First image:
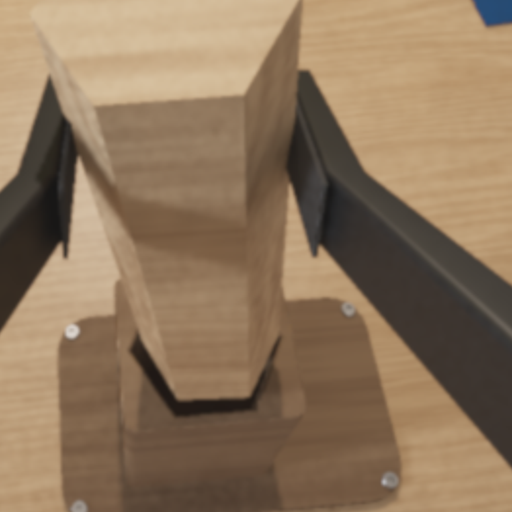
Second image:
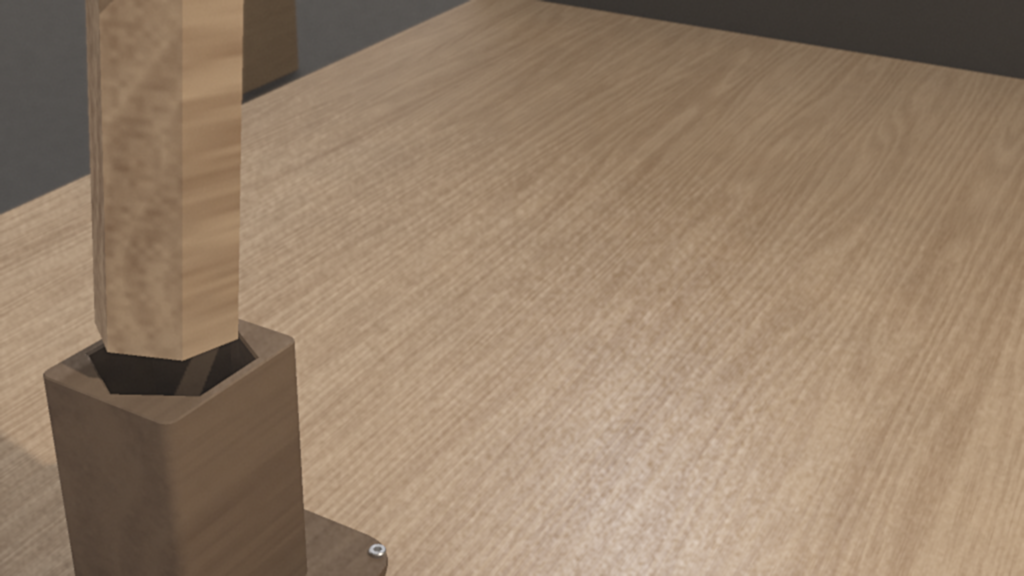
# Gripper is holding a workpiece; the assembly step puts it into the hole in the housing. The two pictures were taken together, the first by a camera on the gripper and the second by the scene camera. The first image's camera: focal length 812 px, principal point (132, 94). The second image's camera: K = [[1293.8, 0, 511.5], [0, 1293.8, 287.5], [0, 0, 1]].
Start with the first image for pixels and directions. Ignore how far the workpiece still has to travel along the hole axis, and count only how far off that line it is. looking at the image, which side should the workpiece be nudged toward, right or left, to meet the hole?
left
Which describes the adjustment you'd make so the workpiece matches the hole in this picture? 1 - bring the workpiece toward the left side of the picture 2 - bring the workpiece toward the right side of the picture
1
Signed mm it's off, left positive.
-1 mm
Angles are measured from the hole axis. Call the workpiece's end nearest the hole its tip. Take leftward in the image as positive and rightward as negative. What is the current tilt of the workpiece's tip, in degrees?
-6.6°
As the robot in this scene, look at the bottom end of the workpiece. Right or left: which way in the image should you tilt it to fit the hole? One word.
left
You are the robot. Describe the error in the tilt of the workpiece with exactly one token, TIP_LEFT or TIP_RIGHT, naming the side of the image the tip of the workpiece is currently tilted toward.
TIP_RIGHT
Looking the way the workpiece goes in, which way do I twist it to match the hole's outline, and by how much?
Counterclockwise, 4.6°
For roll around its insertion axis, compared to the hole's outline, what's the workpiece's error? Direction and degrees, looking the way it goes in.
Clockwise 4.6°
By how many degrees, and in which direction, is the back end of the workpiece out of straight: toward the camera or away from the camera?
2.3°, toward the camera
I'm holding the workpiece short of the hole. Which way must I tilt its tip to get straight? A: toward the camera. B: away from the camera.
A
